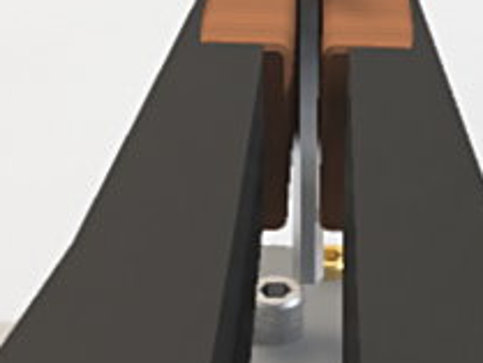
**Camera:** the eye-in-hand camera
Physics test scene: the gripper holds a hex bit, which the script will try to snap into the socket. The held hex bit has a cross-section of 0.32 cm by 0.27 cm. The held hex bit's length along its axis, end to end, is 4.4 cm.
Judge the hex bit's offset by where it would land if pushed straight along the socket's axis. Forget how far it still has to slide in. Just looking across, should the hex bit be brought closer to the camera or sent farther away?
closer

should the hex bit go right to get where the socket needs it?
no

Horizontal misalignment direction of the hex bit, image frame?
right

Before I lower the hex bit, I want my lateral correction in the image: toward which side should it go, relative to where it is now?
The left.
